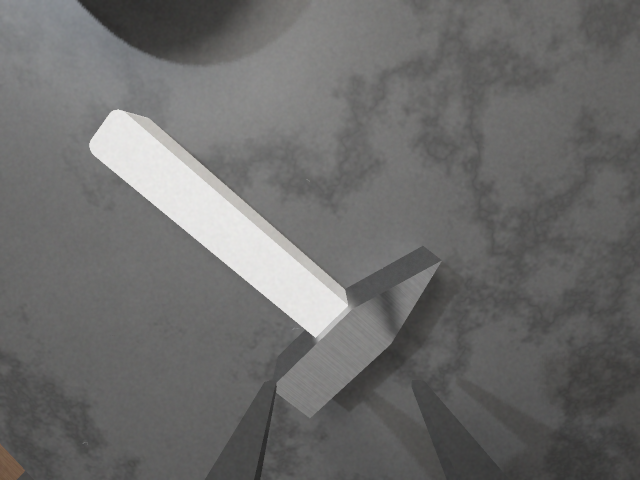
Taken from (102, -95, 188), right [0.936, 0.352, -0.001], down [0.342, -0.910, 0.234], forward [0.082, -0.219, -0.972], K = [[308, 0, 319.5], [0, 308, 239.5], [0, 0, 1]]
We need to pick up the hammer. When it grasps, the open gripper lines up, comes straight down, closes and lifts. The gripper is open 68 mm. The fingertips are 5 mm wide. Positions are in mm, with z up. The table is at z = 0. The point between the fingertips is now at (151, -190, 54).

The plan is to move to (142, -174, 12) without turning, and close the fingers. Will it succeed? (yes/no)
no
